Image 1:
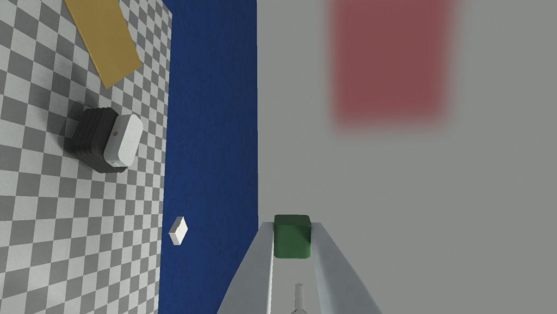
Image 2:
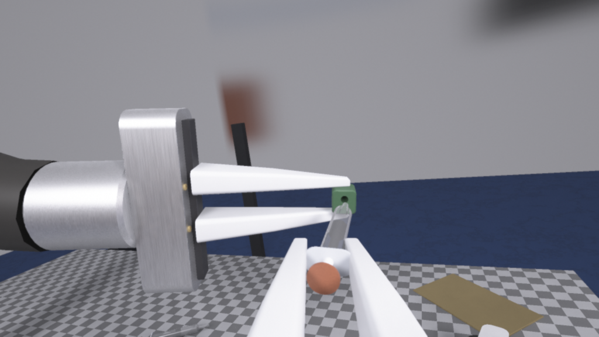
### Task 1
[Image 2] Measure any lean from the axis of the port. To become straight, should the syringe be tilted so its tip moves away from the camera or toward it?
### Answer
It should be tilted so its tip moves toward the camera.
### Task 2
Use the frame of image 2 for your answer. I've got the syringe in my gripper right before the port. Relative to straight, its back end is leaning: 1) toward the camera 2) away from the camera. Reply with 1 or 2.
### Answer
1
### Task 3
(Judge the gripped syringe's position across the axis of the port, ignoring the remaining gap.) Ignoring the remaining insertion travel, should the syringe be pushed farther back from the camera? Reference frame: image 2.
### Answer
Yes.
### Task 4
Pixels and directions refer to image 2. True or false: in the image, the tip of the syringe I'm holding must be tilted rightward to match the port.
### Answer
False
